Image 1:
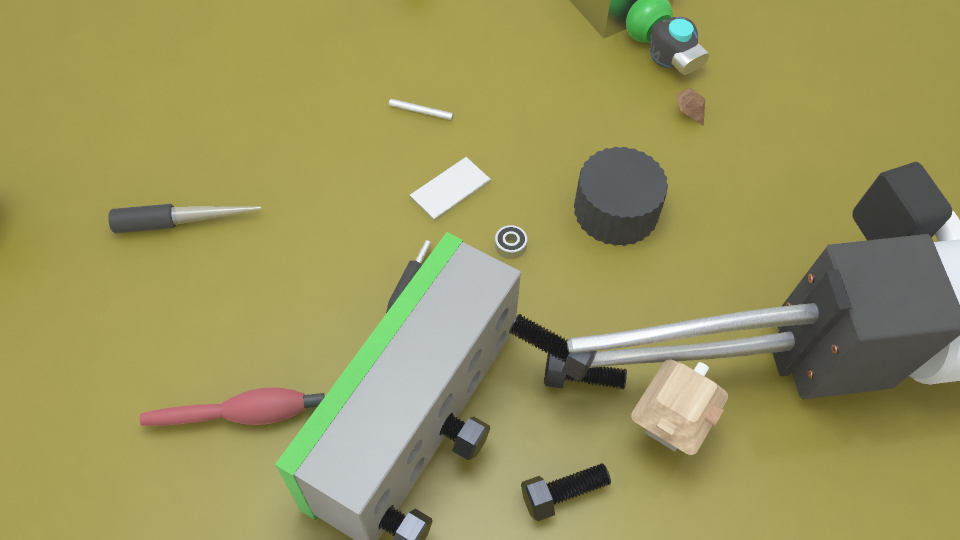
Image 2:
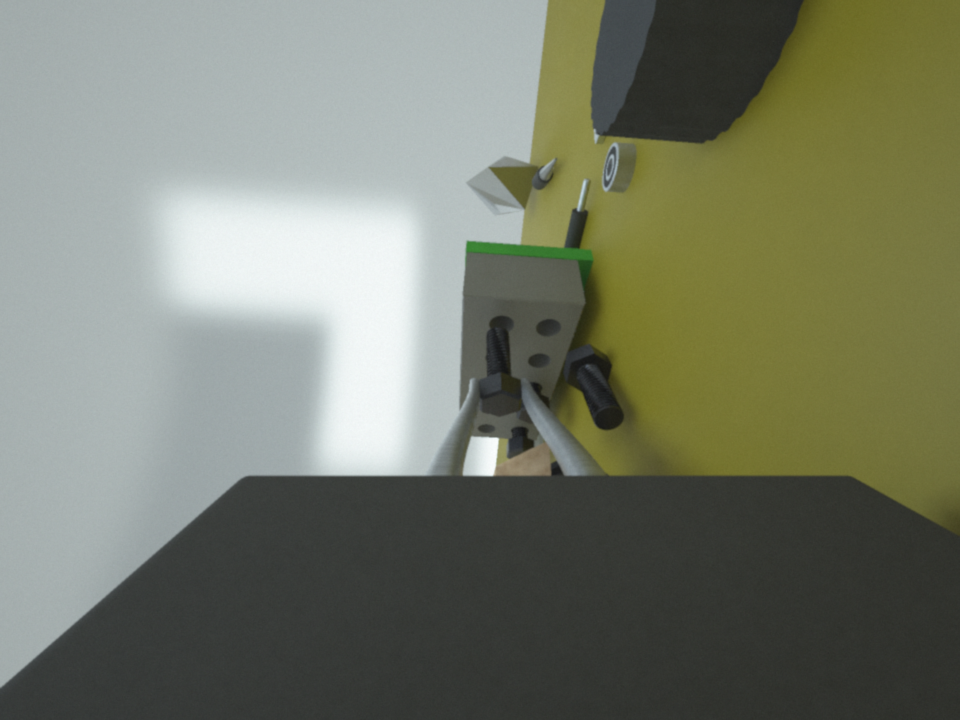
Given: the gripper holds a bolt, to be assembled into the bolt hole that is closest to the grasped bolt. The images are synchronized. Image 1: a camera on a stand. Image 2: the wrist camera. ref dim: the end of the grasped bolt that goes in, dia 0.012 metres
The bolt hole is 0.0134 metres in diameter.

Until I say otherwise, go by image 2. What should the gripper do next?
Tilt the bolt's tail end 2° left, pivoting on its tip. Move the bolt 2 mm right. Then slide it straight in.
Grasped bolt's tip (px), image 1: x=514, y=323
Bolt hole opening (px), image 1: x=502, y=319
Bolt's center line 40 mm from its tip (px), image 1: x=583, y=360
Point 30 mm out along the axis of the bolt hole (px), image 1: x=553, y=346
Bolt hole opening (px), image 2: x=501, y=324
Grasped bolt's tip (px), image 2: x=497, y=334
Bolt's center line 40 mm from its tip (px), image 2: x=500, y=399
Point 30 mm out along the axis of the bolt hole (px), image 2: x=501, y=369
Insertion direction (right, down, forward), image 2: [0.04, -0.78, 0.63]
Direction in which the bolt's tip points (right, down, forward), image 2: [0.00, -0.77, 0.64]
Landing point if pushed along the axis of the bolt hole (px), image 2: x=497, y=324
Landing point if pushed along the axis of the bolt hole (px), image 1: x=502, y=317
